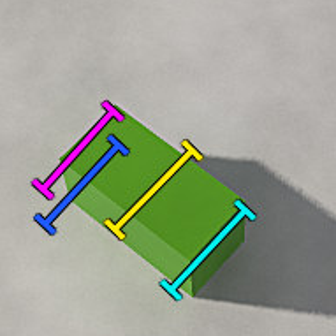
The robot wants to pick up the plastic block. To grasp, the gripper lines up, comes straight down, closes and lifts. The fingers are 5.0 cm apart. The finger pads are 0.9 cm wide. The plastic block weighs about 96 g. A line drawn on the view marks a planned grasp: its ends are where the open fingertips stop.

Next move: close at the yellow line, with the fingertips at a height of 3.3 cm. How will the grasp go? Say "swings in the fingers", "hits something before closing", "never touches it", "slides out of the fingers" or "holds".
holds
